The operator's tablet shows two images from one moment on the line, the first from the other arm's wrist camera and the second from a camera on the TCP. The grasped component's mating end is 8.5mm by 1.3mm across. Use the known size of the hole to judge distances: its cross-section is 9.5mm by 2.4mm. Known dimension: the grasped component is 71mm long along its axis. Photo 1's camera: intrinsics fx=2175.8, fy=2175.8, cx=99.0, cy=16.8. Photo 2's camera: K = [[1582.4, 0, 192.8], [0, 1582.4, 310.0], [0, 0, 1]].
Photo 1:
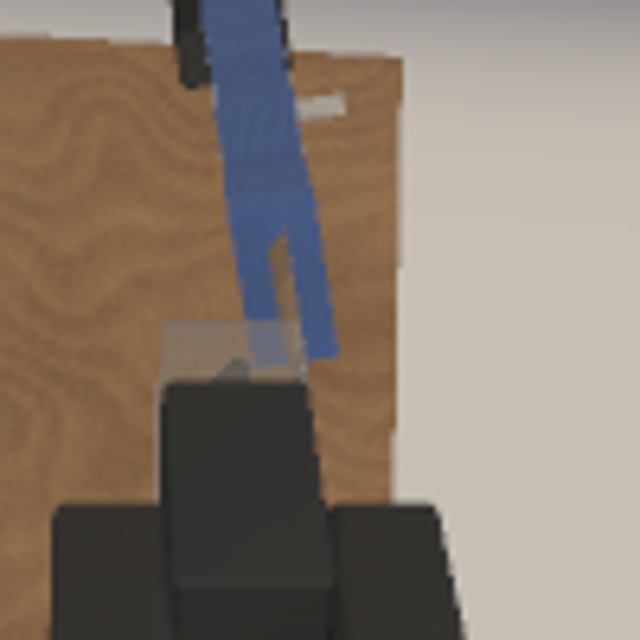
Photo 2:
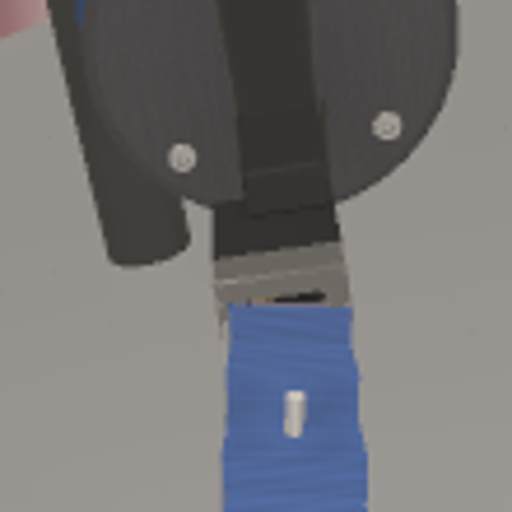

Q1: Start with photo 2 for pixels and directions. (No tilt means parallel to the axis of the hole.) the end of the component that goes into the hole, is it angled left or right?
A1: right
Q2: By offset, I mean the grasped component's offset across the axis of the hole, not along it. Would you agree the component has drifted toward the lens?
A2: Yes
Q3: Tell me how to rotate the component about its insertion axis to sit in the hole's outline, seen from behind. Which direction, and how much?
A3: Counterclockwise, 10 degrees
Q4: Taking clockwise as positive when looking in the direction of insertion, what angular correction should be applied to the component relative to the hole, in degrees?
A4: -10°
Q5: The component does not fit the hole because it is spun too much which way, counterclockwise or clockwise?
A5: clockwise
